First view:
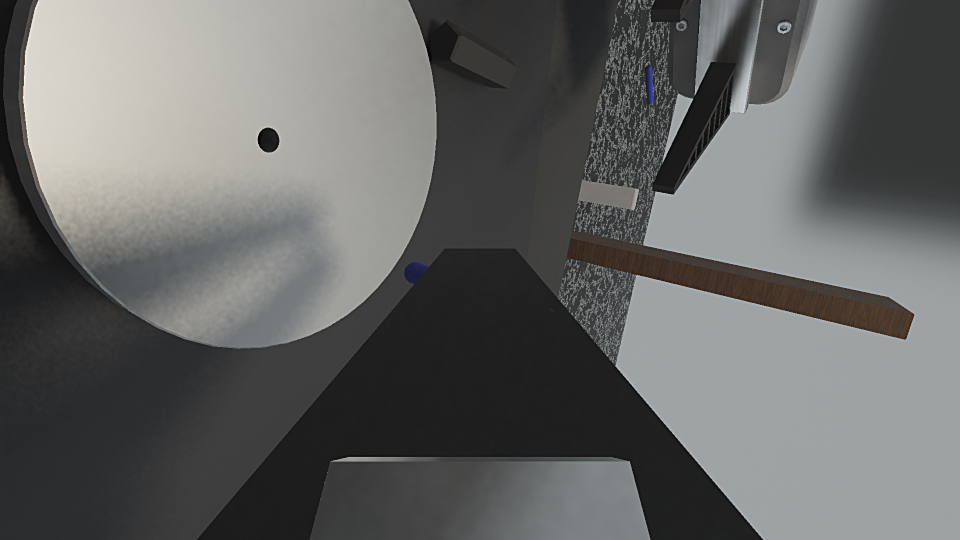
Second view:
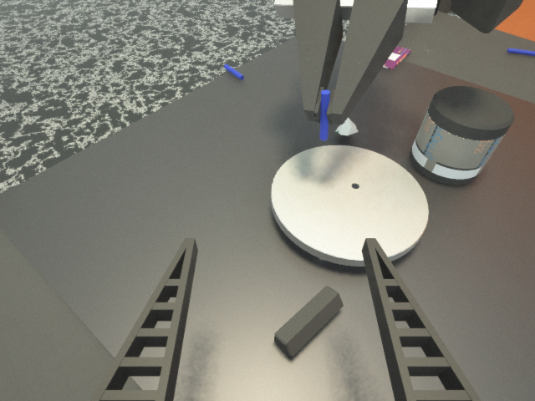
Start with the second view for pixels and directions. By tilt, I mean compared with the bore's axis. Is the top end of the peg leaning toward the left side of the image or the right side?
Left side

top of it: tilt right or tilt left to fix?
right

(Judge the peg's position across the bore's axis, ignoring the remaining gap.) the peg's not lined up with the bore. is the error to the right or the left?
to the left

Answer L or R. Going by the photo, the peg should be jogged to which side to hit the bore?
R
